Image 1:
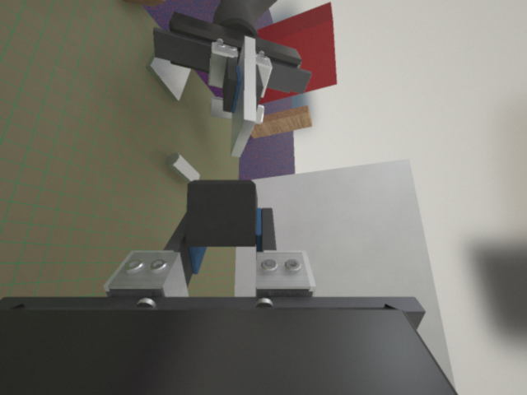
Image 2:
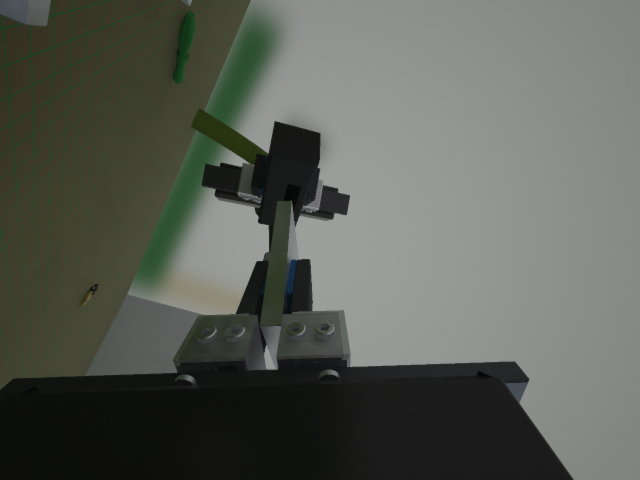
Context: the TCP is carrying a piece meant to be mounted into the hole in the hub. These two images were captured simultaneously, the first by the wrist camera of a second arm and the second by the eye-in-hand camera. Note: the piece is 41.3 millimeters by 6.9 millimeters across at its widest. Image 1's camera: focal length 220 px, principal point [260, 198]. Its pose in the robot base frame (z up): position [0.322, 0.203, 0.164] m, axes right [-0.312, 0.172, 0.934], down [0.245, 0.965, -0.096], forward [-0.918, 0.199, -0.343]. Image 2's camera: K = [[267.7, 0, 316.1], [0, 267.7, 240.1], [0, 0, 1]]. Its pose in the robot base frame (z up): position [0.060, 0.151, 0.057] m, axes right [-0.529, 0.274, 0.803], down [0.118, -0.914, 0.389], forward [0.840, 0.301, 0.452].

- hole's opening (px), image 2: [288, 207]
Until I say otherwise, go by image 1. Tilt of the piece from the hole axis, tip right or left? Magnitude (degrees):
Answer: left, 0.5°
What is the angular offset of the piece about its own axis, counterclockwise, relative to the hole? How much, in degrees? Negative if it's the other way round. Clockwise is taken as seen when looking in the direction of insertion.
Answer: 17.7
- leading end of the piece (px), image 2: [289, 232]
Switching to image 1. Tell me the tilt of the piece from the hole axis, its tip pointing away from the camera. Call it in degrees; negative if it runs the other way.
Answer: -13.8
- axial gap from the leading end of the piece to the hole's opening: 33.3 mm
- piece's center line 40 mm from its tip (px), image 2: [284, 295]
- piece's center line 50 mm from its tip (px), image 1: [242, 80]
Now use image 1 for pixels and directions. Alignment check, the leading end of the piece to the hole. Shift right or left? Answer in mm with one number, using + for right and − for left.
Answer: -1.6
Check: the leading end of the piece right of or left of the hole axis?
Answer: right
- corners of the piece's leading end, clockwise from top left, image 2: [277, 201], [291, 200], [298, 257], [287, 258]
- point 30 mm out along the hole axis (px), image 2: [283, 245]
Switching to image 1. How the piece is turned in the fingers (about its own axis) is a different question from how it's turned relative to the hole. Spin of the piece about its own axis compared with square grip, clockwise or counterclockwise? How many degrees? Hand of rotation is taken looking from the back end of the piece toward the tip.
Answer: 0.0°
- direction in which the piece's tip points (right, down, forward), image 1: [0.01, 0.94, -0.33]
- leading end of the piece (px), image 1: [241, 140]
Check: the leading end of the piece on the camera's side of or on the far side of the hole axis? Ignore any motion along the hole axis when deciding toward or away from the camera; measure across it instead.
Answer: far side
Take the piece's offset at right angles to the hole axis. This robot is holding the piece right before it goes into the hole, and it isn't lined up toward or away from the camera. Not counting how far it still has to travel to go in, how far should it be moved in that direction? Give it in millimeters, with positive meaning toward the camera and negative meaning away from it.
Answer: +20.4 mm
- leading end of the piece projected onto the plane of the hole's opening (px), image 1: [241, 192]
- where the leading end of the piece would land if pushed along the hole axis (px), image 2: [293, 186]
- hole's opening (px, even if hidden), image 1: [238, 188]
